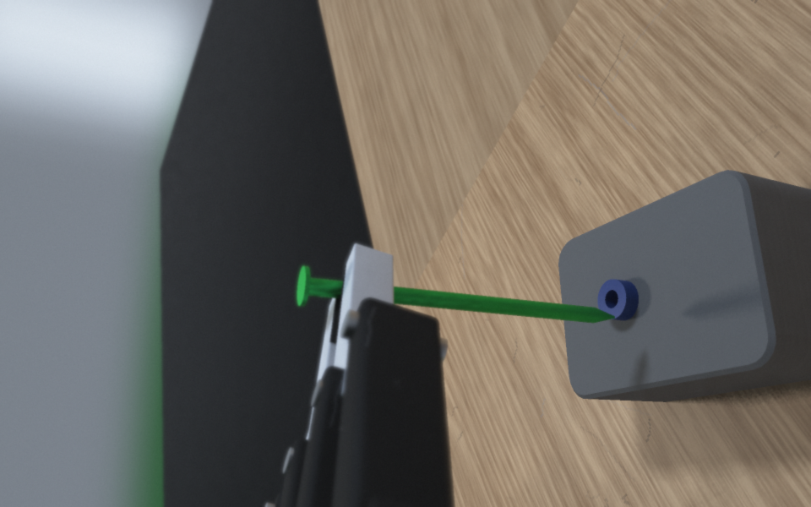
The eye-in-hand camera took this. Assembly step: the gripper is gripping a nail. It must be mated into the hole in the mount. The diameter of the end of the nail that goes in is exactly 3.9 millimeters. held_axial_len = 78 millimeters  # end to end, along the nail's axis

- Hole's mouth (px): (611, 299)
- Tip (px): (614, 317)
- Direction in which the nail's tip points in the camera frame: [0.94, 0.11, 0.31]
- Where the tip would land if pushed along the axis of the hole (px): (634, 319)
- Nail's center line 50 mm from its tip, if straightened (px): (440, 298)

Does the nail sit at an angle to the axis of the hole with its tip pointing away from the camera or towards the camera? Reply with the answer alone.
Towards

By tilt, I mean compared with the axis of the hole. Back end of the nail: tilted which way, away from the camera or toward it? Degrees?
Away from the camera, 9°

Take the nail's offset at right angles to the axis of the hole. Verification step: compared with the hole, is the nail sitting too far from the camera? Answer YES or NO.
NO

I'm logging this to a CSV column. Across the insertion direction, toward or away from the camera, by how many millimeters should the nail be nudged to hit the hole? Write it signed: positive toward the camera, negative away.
-9.0
